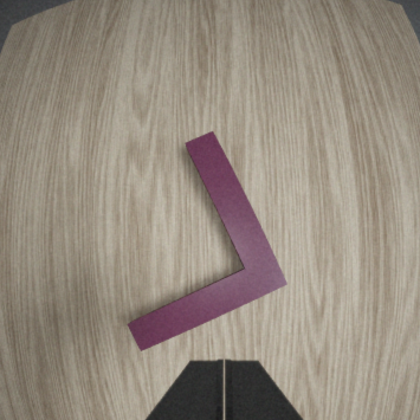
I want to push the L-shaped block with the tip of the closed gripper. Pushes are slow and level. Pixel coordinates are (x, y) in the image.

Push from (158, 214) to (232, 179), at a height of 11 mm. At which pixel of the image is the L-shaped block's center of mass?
(216, 254)

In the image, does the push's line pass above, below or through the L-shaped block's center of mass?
Above it

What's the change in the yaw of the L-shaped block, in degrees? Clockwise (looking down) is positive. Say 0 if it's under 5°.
20
